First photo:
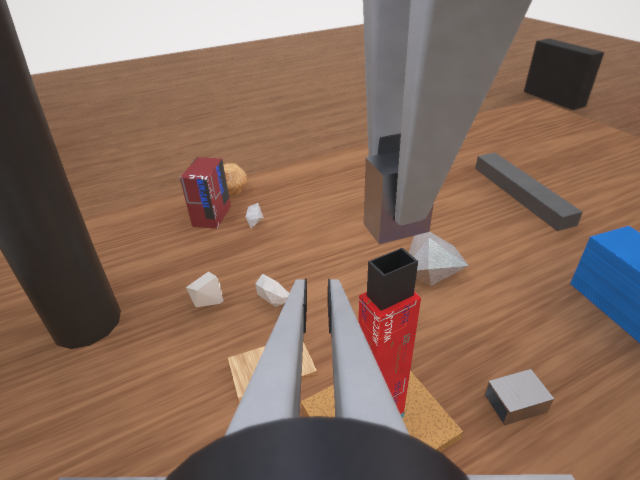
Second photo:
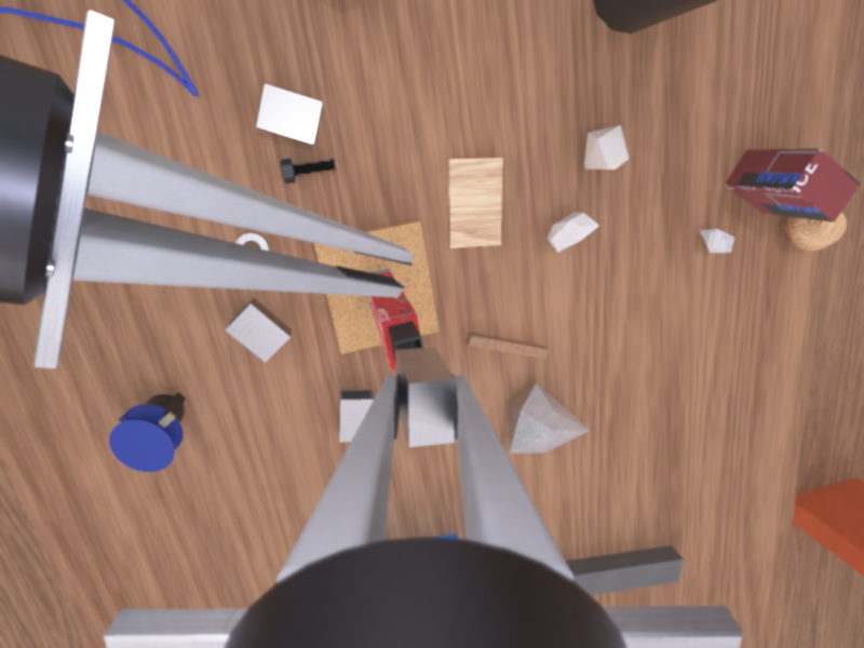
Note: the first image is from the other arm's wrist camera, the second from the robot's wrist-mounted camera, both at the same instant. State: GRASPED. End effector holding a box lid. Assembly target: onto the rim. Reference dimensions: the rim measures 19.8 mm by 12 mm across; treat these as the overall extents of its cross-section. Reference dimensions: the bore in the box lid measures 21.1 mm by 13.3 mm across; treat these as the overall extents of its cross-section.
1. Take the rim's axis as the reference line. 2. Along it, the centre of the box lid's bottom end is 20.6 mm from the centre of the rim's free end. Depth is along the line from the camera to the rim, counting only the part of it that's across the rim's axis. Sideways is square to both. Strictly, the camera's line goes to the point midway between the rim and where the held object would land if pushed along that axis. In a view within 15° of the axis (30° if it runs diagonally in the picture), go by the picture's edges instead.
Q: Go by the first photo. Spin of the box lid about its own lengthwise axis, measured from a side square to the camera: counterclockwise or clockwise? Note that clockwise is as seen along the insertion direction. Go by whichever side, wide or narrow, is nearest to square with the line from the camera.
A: Counterclockwise
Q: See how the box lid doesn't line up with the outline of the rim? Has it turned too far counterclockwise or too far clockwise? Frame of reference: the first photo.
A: clockwise
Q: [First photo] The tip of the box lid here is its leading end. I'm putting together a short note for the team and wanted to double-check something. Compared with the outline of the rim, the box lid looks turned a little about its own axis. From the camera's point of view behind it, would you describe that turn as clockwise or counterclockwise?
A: Clockwise
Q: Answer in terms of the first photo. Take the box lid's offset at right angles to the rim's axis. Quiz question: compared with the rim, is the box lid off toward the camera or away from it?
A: Toward it
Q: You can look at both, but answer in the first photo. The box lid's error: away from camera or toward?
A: Toward the camera.
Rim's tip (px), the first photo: [393, 261]
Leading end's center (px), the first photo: [395, 228]
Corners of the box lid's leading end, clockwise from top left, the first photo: [363, 224], [411, 212], [429, 232], [378, 245]
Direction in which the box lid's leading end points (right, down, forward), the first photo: [0.03, 0.80, 0.60]
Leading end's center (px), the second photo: [415, 376]
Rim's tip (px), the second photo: [411, 360]
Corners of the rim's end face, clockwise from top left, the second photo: [393, 342], [421, 335], [428, 377], [402, 383]
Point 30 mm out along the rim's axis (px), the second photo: [424, 388]
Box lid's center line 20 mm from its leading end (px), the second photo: [425, 397]
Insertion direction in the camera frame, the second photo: [-0.20, -0.30, 0.93]
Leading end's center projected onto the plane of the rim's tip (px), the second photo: [407, 357]
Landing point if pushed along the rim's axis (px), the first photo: [392, 264]
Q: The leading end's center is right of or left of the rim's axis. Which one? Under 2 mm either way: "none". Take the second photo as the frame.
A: none
